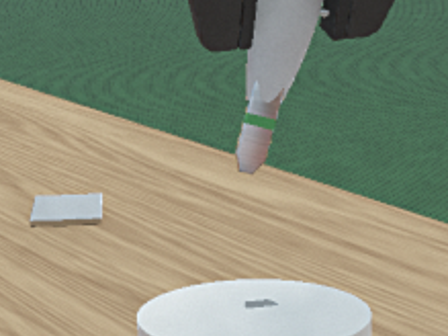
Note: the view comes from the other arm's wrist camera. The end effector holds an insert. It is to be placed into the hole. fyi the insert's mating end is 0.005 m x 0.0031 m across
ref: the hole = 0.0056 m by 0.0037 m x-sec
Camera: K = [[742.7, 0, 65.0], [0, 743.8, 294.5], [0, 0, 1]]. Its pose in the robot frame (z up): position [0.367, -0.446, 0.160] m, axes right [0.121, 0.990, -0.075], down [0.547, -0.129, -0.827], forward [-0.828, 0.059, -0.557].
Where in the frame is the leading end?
(244, 173)

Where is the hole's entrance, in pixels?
(259, 303)

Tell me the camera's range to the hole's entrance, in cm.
13.1 cm

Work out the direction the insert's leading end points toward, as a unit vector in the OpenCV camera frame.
[-0.23, 0.97, 0.12]

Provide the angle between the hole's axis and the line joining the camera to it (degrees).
72

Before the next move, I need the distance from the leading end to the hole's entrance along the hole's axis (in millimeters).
22.4

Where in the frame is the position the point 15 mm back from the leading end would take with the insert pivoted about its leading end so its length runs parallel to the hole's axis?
(241, 76)

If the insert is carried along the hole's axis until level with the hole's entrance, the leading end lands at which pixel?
(247, 305)

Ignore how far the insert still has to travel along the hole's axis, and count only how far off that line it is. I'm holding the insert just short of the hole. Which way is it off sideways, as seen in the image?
Left.

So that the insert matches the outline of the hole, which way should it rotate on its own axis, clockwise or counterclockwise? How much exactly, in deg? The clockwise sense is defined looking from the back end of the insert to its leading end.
Unclear from this view: somewhere between 12° clockwise and 19° counterclockwise. A closer look or another angle would help.

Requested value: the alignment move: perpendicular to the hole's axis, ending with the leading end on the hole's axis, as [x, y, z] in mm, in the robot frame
[0.0, 2.1, 0.0]

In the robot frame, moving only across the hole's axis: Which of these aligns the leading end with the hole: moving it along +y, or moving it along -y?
+y

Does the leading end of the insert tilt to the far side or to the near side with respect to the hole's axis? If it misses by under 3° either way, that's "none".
Near side

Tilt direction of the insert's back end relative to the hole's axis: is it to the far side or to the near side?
Far side

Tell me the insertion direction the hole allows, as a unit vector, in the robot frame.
[0.30, -0.01, -0.95]

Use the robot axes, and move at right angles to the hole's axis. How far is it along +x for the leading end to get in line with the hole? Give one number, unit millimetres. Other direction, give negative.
0.0

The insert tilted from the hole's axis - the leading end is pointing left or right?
Left

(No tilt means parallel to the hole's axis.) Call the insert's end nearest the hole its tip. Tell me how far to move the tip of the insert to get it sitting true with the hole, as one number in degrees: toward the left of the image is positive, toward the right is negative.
-16°

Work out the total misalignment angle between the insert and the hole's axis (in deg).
21
